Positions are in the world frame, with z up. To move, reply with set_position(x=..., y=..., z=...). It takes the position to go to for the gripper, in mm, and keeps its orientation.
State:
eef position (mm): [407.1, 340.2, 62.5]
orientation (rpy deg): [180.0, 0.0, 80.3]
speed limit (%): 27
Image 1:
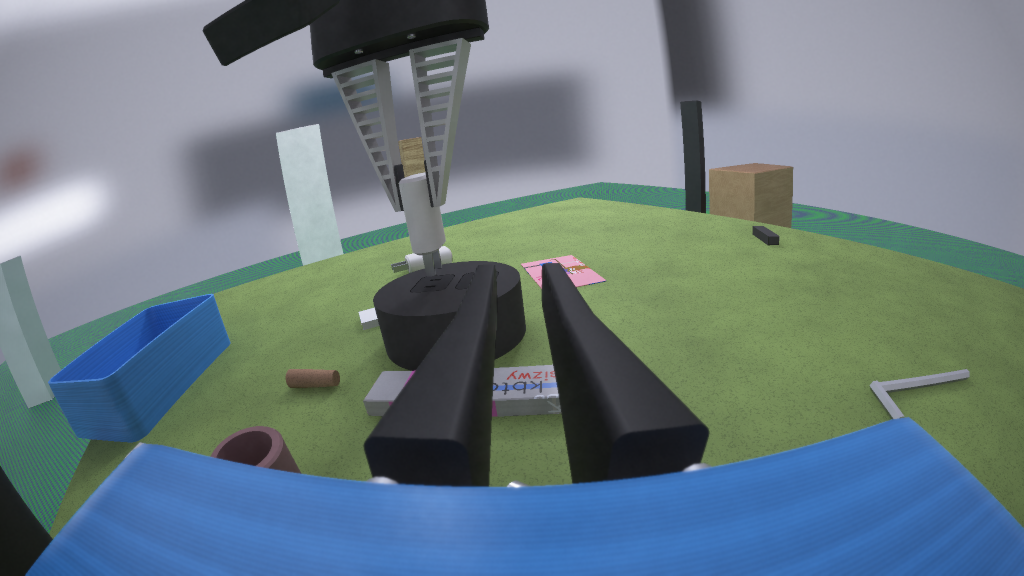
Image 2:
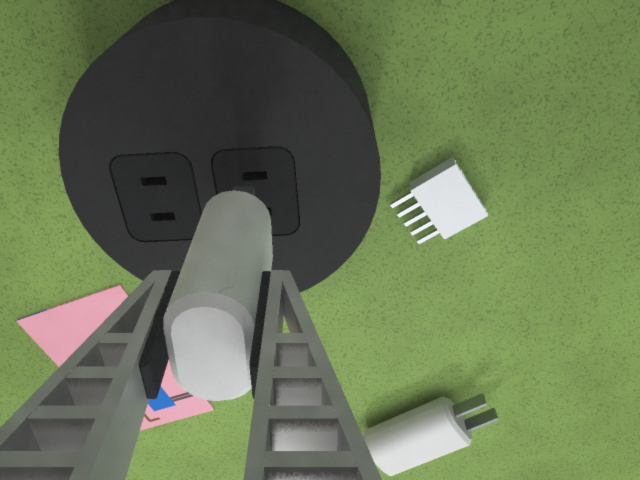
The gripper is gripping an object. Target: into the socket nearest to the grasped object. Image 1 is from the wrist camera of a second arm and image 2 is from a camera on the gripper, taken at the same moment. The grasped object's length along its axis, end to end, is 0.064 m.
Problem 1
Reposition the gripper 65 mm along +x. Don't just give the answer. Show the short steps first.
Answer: Now at [407.1, 340.2, 62.5]
Move by [65.0, 0.0, 0.0]
x: 407.1 + 65.0 = 472.1
y: 340.2 + 0.0 = 340.2
z: 62.5 + 0.0 = 62.5
Answer: set_position(x=472.1, y=340.2, z=62.5)
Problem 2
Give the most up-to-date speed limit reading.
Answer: 27%
